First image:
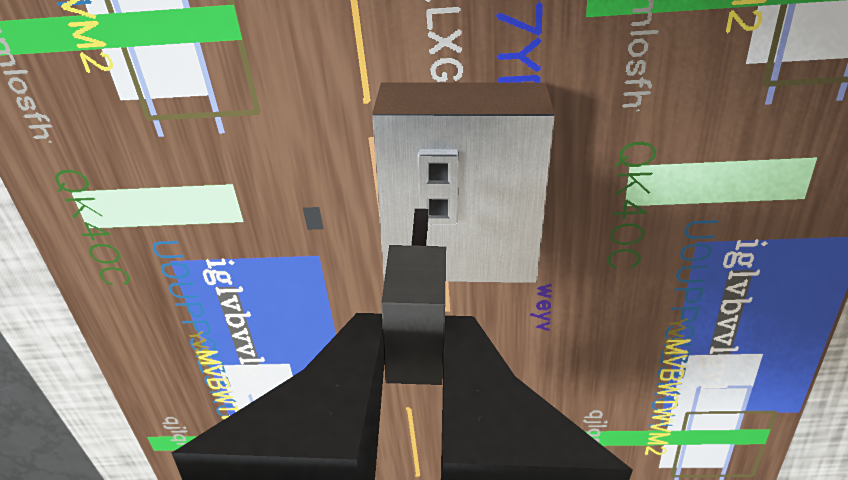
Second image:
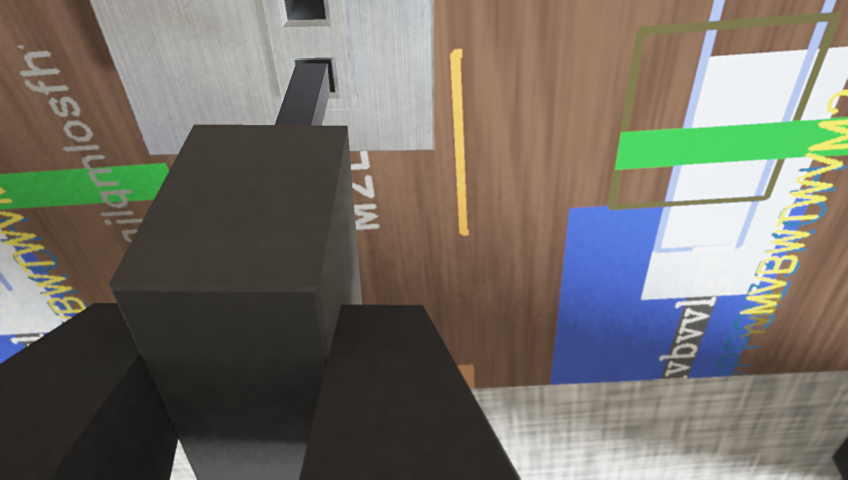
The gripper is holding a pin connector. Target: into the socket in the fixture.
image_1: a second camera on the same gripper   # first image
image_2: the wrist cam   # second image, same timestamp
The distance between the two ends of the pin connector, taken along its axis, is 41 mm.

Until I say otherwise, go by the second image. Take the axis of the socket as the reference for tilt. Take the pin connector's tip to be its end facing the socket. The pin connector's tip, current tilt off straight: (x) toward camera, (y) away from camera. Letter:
y

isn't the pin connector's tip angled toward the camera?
no

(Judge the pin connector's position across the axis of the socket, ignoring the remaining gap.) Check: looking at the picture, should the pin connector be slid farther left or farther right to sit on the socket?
Farther left

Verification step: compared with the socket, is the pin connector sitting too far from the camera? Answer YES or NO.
NO
